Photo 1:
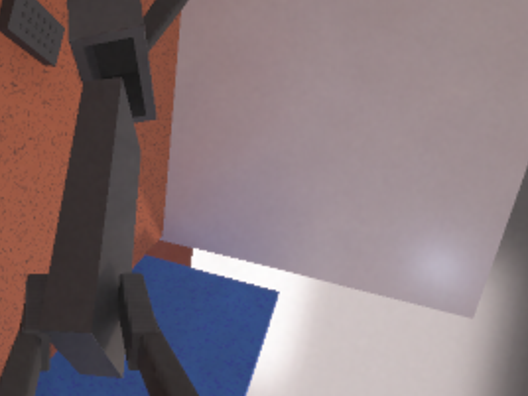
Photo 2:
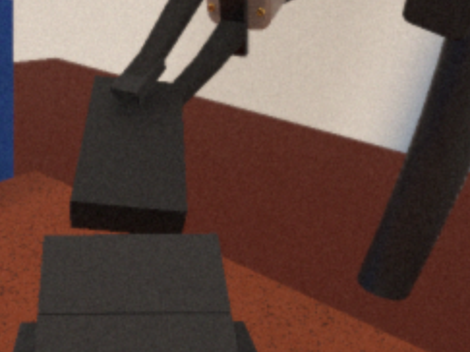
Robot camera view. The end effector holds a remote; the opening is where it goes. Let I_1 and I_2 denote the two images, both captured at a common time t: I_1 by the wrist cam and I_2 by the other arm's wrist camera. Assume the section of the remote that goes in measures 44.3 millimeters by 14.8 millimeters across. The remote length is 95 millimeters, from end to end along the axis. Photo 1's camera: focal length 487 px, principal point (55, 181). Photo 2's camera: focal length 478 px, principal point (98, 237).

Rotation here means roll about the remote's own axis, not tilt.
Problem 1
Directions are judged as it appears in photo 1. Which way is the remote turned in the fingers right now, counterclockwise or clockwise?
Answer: Counterclockwise
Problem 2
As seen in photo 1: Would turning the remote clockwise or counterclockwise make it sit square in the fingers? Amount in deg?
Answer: 17° clockwise
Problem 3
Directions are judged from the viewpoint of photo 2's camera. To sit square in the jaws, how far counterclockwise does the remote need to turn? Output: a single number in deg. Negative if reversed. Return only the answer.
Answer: 17
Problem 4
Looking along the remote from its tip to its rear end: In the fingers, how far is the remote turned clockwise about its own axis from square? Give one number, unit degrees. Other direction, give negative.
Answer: 17
